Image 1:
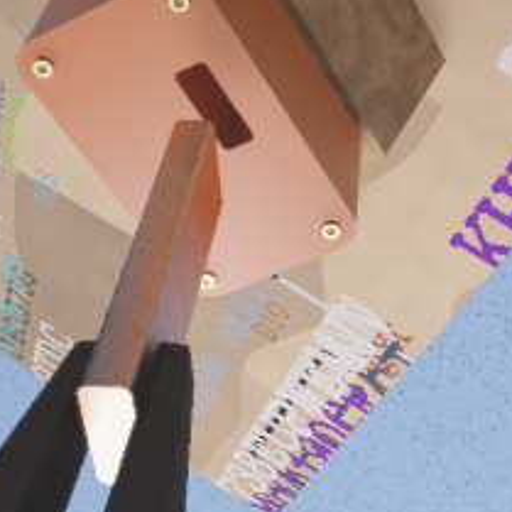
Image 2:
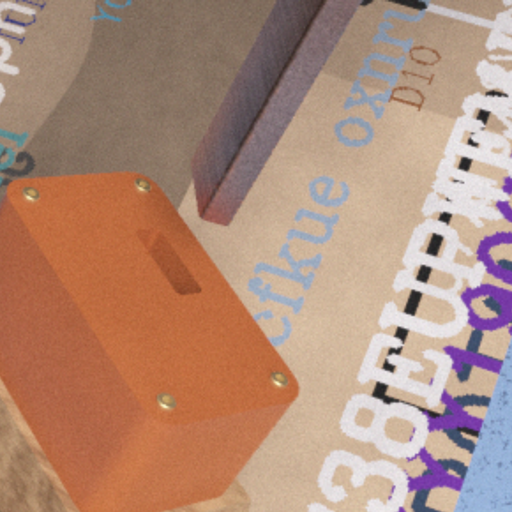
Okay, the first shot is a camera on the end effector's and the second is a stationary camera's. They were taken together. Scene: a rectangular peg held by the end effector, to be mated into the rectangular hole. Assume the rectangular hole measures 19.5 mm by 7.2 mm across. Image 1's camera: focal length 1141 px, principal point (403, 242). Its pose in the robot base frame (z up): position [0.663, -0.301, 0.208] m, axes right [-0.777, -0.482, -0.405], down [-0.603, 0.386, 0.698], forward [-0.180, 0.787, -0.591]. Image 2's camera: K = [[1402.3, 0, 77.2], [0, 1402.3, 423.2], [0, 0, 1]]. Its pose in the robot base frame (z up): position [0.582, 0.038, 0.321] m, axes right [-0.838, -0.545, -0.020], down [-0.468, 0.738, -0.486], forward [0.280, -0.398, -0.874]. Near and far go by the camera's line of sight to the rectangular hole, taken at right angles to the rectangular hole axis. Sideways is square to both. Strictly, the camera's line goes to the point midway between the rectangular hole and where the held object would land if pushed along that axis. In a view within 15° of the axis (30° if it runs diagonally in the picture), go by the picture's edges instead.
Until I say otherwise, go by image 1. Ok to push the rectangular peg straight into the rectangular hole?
No. Turn the rectangular peg 27° anticlockwise, as seen from its tail end. Then slide it straight in.
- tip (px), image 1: (199, 165)
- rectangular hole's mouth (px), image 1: (215, 107)
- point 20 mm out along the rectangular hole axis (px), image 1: (199, 164)
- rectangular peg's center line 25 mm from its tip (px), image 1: (172, 252)
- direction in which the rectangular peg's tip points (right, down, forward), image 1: [0.04, -0.62, 0.78]
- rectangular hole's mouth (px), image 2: (168, 261)
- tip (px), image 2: (209, 191)
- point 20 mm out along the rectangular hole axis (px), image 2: (209, 192)
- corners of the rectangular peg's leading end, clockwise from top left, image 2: (189, 157), (220, 165), (230, 227), (199, 219)
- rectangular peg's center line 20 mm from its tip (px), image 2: (252, 116)
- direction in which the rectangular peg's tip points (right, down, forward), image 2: [-0.35, 0.61, 0.71]
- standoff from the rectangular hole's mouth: 2.0 cm
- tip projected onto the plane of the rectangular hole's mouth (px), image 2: (168, 261)
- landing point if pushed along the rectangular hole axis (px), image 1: (215, 107)
